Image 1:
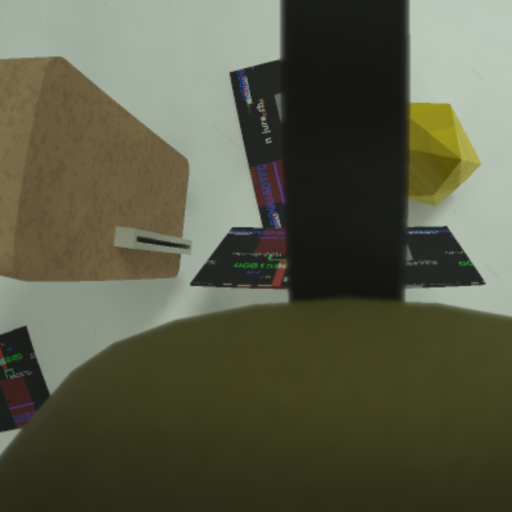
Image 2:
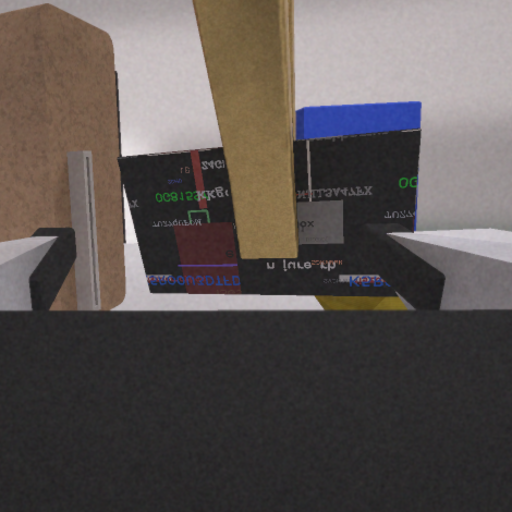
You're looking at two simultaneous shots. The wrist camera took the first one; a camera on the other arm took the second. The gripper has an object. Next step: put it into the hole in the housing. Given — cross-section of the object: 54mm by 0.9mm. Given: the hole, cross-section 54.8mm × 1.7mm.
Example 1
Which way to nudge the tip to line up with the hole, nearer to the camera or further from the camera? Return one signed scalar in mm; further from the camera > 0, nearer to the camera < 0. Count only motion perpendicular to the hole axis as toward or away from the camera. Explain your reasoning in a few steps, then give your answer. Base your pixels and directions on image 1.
Image 1: tip at [213, 252], hole at [167, 244]
Image 2: tip at [134, 230], hole at [92, 233]
Let g be the gap along the axis, d the offset away from image 1's camera, and s the offset downward in image 1
s ≈ 1.2 mm
In image 1 it looks 16.3 mm out along the axis: 0.94 g + 0.35 d = 16.3
In image 2 it looks -1.2 mm across the axis (down is positive): 0.99 d + 0.15 s = -1.2
Solving: g = 17.9 mm, d = -1.4 mm
Answer: 1.4
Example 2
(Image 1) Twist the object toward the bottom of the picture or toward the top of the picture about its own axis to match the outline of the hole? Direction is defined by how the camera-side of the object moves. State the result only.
up
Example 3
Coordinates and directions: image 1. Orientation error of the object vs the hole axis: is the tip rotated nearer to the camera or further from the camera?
further
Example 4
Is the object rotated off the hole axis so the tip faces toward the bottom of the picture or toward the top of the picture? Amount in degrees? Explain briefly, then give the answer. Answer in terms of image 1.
Tip at [213, 252]
50 mm back along its center line: [359, 253]
If it were straight, that would be at [358, 262]
The difference has a component of 9.2 px toward the top of the picture
At about 2.95 px/mm, that's 9.2 / 2.95 = 3.1 mm
Its back end leans asin(3.1 / 50) = 4° that way, so its tip points toward the bottom of the picture
Answer: 4° down
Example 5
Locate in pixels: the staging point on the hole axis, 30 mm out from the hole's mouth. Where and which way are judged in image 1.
[248, 251]
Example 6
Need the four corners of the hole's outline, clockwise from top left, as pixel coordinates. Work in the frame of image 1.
[138, 236], [189, 245], [189, 249], [137, 241]
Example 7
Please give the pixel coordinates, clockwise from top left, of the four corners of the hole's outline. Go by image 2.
[86, 158], [89, 158], [97, 303], [95, 304]
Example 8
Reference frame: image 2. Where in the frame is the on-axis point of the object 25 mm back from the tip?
[205, 227]
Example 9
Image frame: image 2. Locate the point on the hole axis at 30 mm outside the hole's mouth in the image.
[168, 233]
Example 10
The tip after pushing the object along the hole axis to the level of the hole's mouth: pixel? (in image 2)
[90, 229]
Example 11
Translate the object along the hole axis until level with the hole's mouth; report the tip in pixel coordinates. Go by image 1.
[166, 247]
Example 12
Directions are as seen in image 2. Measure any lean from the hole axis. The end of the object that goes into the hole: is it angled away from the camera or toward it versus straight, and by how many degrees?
Toward the camera, 3°
